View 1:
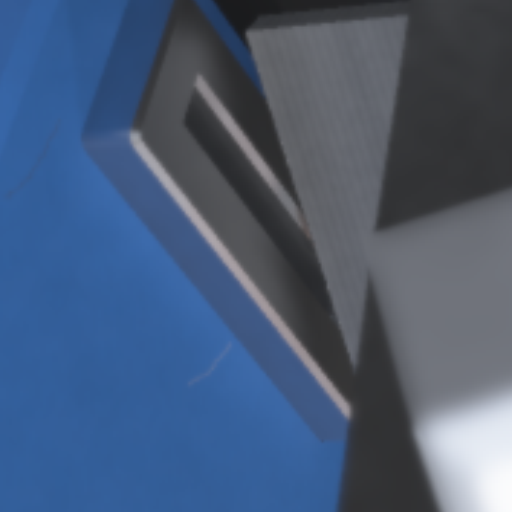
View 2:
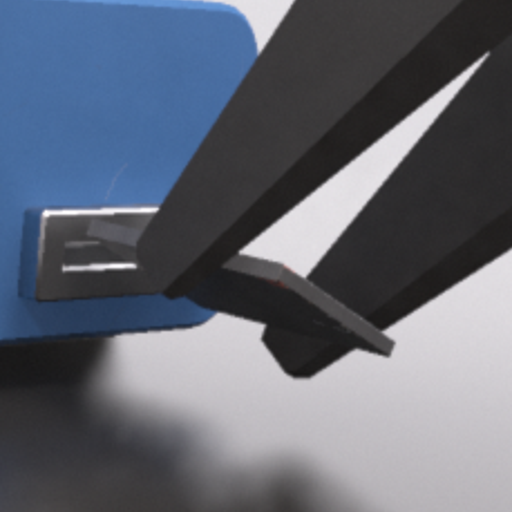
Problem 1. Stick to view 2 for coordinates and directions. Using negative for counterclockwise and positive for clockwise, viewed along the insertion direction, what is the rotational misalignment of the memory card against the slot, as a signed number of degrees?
+25.7°
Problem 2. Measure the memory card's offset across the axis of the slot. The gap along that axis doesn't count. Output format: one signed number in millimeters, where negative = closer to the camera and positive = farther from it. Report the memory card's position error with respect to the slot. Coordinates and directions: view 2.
0.7
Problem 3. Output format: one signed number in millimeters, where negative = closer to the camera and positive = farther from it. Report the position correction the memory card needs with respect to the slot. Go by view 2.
-0.7
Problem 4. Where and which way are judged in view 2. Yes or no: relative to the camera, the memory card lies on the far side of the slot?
Yes
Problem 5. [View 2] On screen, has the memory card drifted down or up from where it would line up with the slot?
Down
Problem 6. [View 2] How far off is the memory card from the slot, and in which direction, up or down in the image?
1.2 mm down
